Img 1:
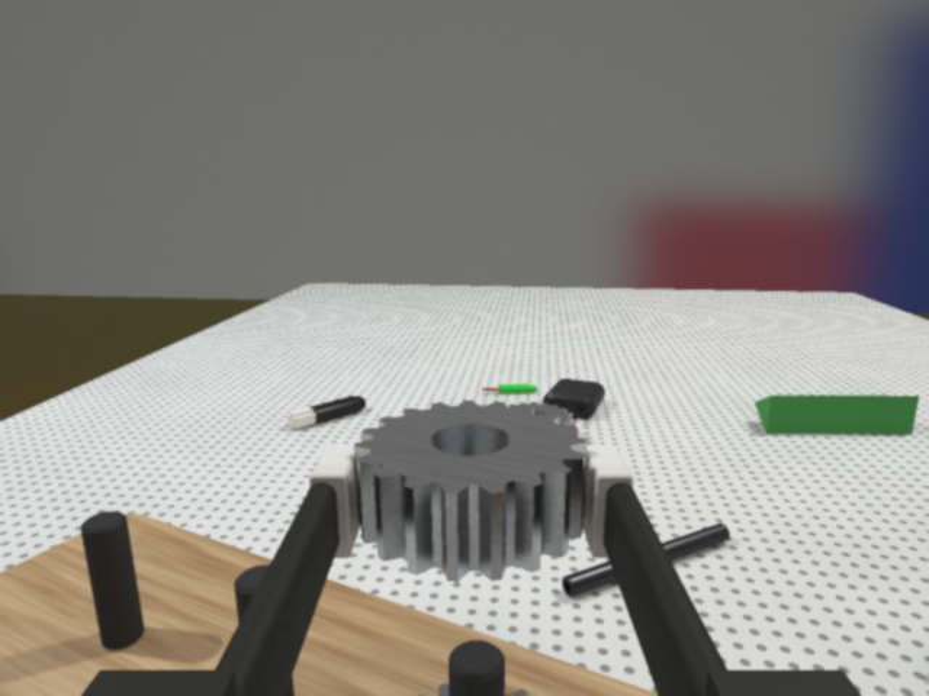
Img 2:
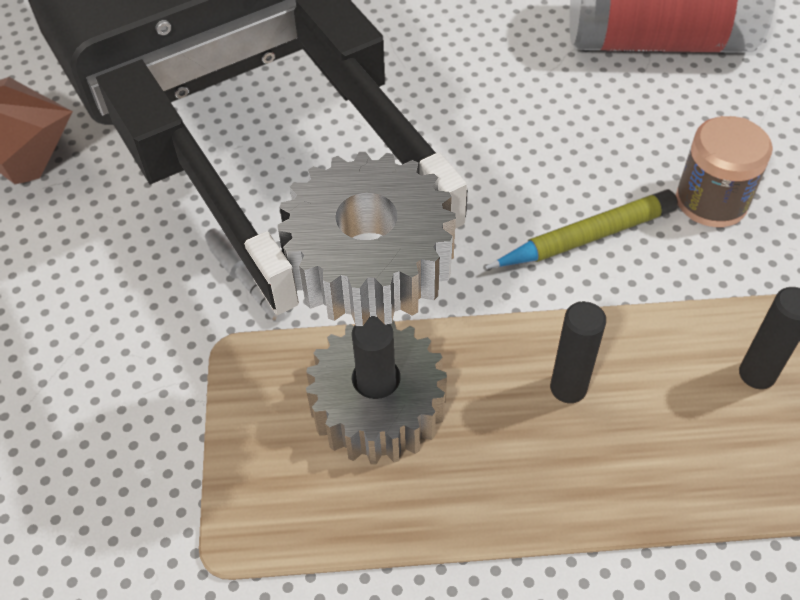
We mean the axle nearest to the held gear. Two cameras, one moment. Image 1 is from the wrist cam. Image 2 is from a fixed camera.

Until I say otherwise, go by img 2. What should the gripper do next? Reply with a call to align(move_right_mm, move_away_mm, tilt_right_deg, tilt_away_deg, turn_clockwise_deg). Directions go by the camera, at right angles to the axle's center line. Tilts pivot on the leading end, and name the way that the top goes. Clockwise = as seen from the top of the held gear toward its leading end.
align(-0.9, -1.2, 0, 0, 0)
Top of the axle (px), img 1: (476, 656)
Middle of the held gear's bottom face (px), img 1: (471, 514)
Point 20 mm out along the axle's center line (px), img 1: (476, 584)
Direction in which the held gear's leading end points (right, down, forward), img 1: [0.01, 0.96, 0.26]
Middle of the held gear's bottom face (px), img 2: (369, 255)
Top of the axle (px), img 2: (372, 331)
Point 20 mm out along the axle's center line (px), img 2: (369, 296)
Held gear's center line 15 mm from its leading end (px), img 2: (367, 223)
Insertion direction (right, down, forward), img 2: [0.02, 0.58, 0.82]
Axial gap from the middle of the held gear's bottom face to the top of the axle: 38.7 mm
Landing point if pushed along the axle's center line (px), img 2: (374, 328)
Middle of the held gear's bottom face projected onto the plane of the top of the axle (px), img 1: (471, 658)
